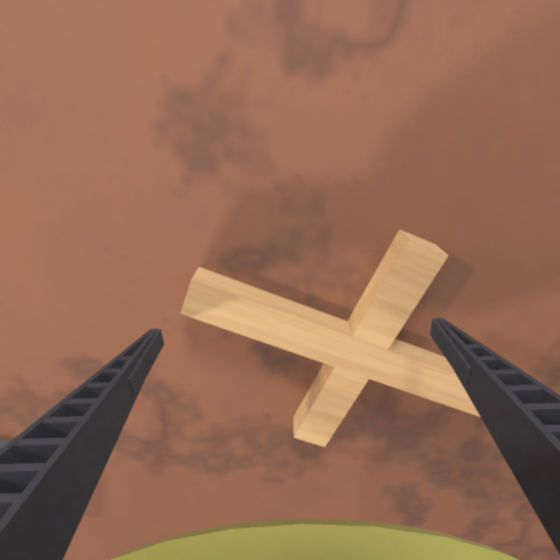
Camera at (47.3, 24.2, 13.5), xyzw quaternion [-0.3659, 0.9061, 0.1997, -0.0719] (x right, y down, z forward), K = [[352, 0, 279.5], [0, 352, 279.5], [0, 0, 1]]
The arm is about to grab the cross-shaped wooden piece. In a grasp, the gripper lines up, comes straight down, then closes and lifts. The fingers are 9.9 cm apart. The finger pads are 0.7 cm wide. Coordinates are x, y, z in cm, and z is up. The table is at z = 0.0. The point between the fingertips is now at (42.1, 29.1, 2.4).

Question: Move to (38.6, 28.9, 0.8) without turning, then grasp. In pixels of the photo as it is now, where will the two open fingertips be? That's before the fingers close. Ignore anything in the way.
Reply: (241, 359) and (469, 351)

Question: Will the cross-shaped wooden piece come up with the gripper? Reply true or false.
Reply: true
